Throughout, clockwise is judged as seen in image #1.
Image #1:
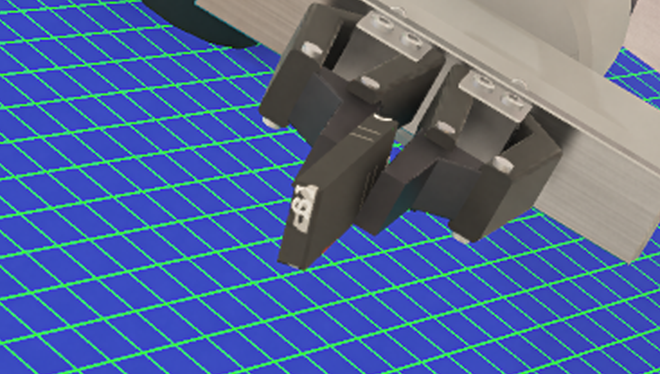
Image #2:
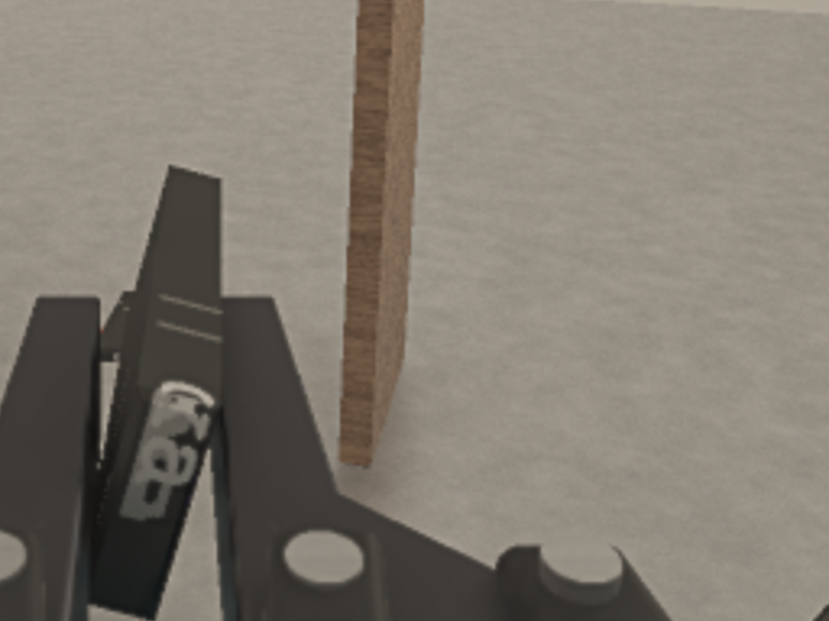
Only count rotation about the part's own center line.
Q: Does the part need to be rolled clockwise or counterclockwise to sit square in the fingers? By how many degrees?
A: 15° clockwise

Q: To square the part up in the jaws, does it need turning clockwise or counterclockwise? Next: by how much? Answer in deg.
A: 15° clockwise

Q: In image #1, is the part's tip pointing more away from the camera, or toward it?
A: toward
